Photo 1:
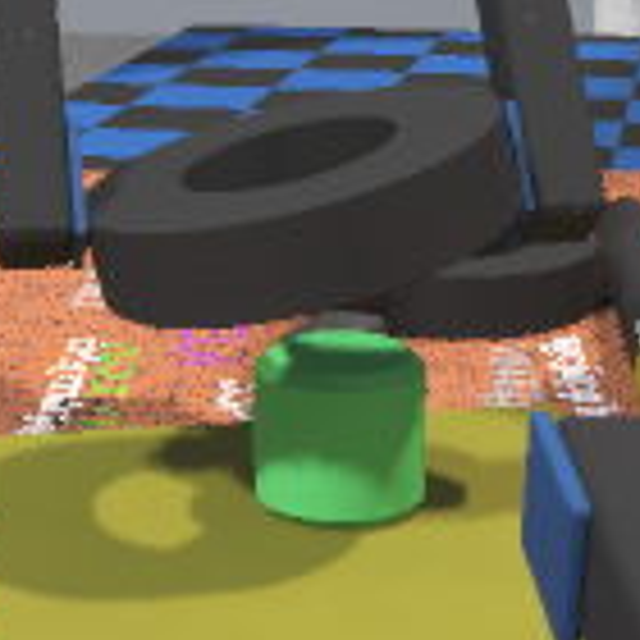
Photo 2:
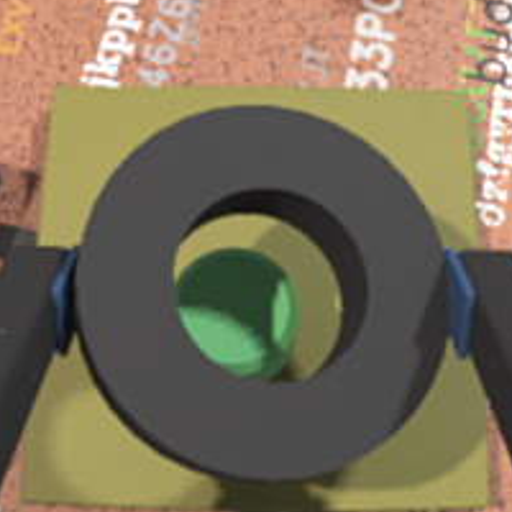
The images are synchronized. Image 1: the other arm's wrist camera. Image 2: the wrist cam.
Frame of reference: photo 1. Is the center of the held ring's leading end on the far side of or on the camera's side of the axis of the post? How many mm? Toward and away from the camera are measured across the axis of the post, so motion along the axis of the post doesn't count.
Far side, 2 mm

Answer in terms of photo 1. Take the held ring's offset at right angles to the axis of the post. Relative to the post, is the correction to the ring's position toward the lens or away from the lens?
Toward the lens

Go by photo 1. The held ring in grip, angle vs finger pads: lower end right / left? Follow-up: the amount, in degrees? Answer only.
Right, 14°

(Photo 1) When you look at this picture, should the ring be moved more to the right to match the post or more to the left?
right

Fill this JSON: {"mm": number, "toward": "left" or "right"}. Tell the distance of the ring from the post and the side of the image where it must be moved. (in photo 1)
{"mm": 4, "toward": "right"}

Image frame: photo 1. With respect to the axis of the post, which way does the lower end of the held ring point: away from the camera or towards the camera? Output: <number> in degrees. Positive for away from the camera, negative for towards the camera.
3

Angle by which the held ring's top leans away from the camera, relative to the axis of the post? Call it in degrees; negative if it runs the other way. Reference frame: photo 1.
-3

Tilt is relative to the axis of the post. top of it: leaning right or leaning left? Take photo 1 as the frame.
left

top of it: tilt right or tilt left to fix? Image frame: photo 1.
right
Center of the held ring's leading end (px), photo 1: [310, 244]
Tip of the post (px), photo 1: [340, 352]
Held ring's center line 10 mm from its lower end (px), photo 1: [294, 180]
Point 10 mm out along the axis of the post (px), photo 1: [340, 287]
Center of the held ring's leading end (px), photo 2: [253, 302]
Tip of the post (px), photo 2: [232, 308]
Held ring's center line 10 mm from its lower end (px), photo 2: [267, 289]
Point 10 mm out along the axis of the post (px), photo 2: [231, 296]
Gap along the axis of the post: 16 mm
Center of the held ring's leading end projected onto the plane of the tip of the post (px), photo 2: [253, 321]
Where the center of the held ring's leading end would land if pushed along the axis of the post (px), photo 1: [310, 348]
